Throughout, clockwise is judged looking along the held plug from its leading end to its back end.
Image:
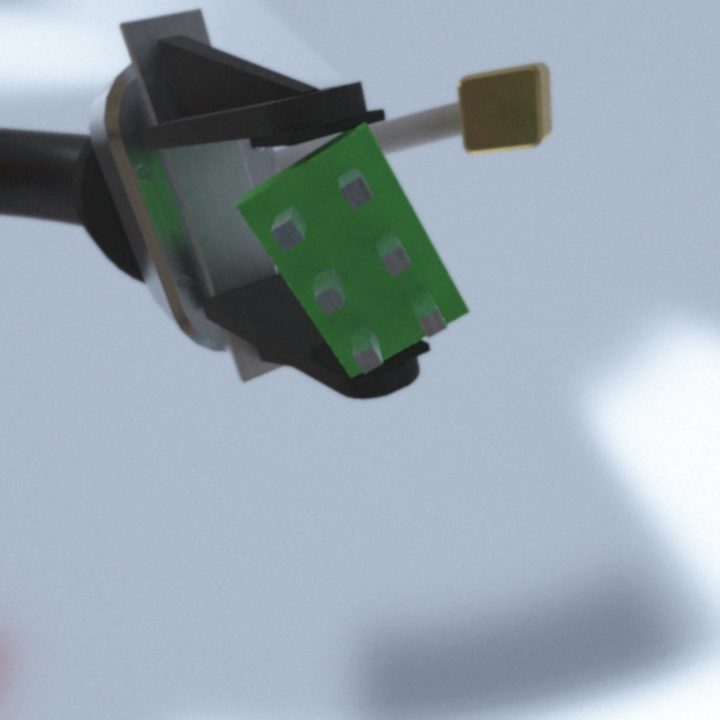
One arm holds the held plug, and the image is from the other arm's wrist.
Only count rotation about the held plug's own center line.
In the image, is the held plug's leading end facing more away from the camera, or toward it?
Toward

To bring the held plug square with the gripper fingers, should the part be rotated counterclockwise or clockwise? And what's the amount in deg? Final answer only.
Clockwise, 18°

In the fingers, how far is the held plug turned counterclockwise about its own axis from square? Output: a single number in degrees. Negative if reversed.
18
